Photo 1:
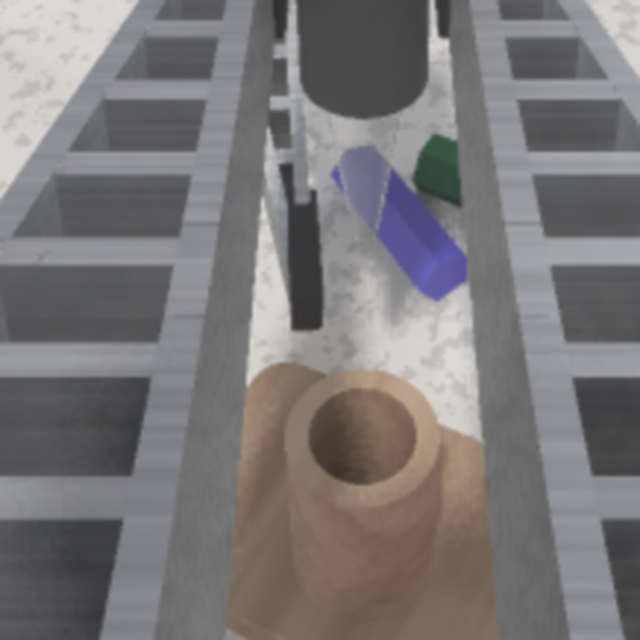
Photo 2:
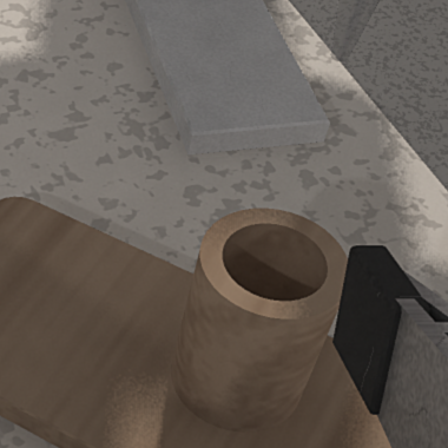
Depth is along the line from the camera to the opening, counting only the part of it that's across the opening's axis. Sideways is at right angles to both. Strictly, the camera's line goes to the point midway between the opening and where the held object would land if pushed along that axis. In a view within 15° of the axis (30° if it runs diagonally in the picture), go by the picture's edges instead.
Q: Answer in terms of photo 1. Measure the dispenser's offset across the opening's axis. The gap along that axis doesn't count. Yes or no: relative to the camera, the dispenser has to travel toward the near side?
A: Yes
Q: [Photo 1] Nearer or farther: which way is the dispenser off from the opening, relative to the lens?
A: Farther
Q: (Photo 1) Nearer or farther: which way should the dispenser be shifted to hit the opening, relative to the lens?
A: Nearer
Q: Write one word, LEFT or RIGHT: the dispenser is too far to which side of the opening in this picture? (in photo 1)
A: RIGHT
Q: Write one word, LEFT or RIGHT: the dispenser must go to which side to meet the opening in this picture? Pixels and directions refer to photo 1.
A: LEFT
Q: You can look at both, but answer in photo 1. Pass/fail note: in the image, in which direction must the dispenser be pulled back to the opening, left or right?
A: Left
